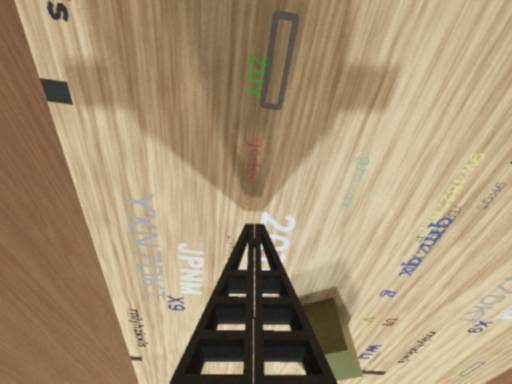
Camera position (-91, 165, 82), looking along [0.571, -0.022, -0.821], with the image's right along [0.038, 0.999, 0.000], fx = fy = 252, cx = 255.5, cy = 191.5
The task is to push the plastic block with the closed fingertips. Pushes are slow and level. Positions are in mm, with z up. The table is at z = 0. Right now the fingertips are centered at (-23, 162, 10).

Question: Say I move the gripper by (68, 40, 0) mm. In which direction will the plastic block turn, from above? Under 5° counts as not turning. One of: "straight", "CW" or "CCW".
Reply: CW

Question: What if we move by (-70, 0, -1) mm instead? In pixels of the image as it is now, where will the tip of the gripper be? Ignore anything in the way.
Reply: (242, 11)
